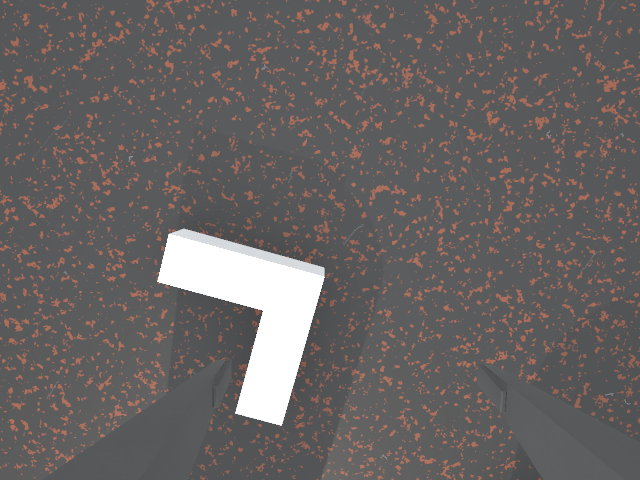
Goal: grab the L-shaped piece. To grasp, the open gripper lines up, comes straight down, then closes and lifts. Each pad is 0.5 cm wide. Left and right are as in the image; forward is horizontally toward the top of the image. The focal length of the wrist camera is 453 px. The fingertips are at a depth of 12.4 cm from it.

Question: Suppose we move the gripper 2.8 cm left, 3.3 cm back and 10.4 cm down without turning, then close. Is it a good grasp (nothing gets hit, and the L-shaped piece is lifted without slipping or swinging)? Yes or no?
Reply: Yes
